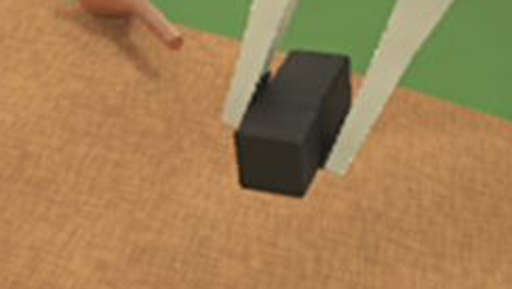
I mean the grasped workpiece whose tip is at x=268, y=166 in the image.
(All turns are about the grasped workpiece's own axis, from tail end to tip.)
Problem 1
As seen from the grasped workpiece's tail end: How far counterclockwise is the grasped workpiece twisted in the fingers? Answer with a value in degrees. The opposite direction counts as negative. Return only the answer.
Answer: -22
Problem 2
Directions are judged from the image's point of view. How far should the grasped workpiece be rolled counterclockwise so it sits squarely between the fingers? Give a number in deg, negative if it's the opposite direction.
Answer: -22
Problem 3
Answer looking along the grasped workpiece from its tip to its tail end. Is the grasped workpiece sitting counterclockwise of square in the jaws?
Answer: yes
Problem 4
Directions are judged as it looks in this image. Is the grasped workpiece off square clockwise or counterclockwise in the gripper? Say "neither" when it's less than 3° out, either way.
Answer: counterclockwise
